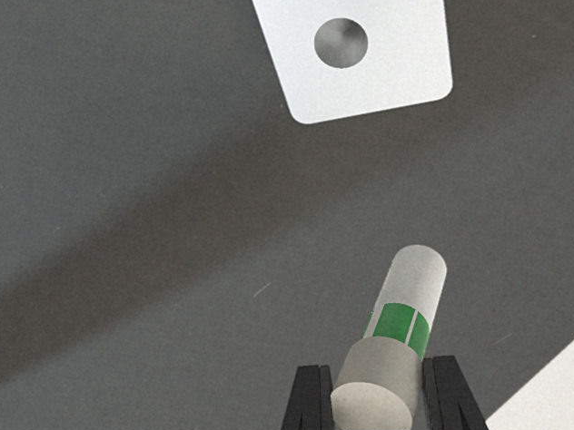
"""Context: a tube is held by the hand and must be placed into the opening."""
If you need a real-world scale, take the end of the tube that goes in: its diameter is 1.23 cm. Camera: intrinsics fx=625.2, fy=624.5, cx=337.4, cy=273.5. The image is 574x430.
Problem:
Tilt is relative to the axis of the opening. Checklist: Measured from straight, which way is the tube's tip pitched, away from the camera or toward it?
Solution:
The tip is pitched 14° away from the camera.

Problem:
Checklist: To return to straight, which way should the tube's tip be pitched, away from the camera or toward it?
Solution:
The tip should be pitched 14° toward the camera.

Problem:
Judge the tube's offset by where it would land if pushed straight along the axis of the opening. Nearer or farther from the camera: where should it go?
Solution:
nearer

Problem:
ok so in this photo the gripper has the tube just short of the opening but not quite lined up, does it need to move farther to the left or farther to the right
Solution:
farther to the left

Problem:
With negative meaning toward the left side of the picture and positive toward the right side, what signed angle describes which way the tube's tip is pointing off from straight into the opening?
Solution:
+15°

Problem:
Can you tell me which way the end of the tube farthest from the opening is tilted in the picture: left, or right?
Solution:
Left

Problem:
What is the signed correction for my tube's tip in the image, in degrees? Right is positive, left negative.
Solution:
-15°
